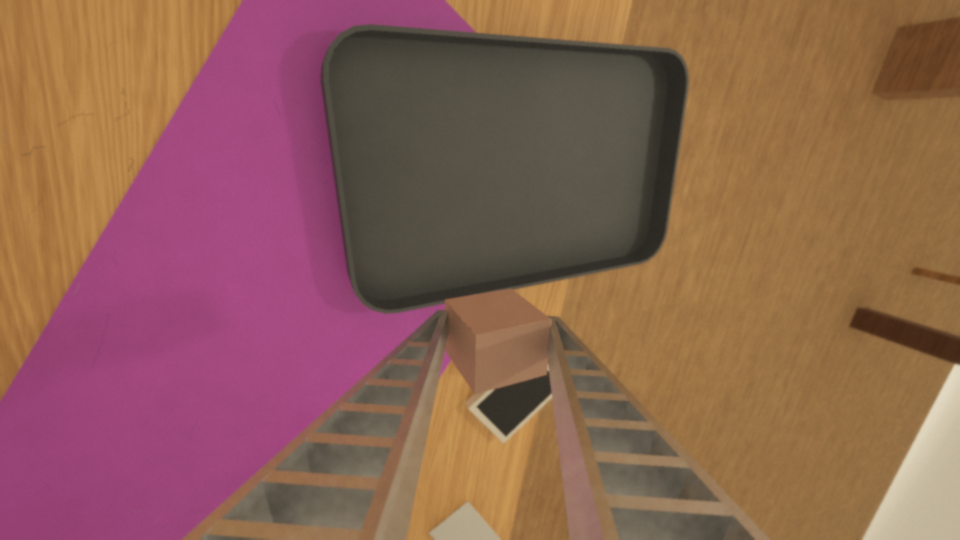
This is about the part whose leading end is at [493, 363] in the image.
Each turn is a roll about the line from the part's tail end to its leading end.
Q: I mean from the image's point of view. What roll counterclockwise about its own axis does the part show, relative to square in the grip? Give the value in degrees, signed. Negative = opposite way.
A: 28
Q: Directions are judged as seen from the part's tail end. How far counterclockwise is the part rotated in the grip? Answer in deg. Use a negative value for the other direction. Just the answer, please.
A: 28
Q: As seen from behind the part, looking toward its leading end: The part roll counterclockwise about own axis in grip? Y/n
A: Yes
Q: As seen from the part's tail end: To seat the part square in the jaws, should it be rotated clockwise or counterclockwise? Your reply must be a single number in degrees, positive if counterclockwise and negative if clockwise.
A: -28
